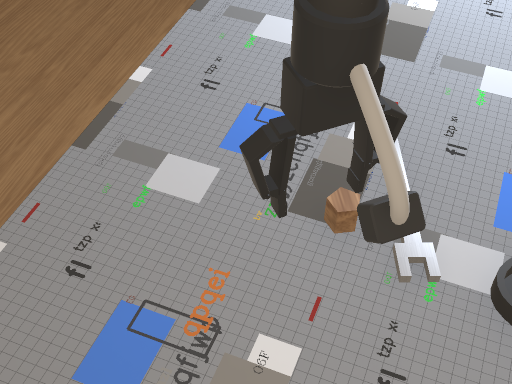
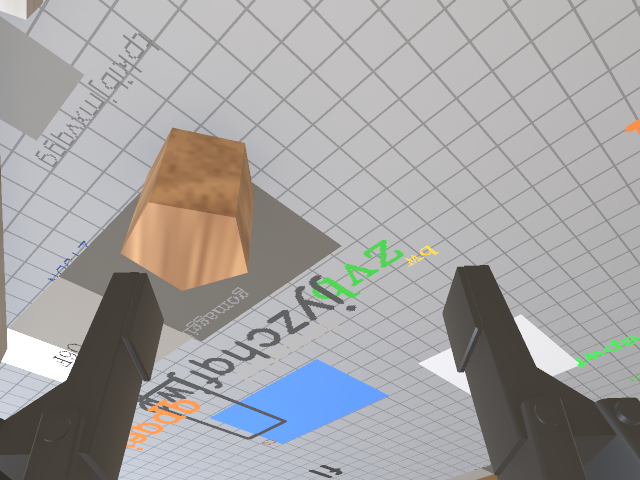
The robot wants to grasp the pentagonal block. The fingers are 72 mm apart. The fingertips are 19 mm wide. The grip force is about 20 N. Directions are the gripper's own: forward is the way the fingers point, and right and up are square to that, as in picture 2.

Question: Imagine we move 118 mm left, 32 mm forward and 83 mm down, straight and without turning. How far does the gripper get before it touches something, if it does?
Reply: All the way
